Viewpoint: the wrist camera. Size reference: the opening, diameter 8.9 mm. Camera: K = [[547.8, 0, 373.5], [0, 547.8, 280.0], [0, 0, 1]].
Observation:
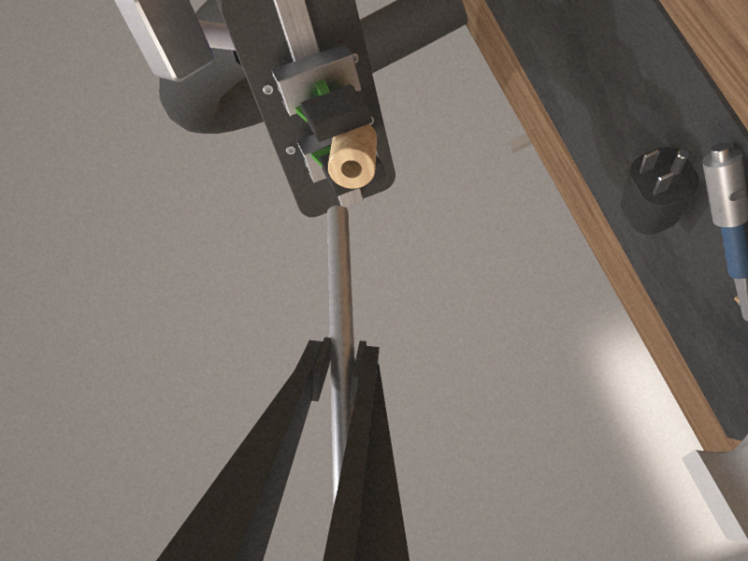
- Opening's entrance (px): (351, 169)
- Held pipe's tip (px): (337, 212)
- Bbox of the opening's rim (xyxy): [341, 160, 362, 178]
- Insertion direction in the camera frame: [0.03, -0.70, 0.71]
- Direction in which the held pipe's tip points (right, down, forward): [-0.06, -0.86, 0.51]
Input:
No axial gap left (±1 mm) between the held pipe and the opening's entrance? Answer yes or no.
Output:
No
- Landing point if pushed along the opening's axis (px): (344, 164)
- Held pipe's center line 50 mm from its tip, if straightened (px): (324, 311)
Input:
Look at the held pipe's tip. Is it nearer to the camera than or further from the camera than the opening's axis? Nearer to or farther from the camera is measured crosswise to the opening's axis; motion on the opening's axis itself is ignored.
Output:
Nearer
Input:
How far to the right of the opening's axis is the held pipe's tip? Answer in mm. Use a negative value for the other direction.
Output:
-3.3
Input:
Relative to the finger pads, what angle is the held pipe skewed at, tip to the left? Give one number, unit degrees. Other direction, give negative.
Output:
+9
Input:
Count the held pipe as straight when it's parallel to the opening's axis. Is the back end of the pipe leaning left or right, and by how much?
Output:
Right, 7°
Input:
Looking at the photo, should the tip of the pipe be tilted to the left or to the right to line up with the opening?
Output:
To the right.
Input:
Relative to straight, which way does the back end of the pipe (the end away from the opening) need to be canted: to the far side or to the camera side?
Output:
Camera side
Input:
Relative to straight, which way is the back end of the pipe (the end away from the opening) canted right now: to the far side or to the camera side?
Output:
Far side
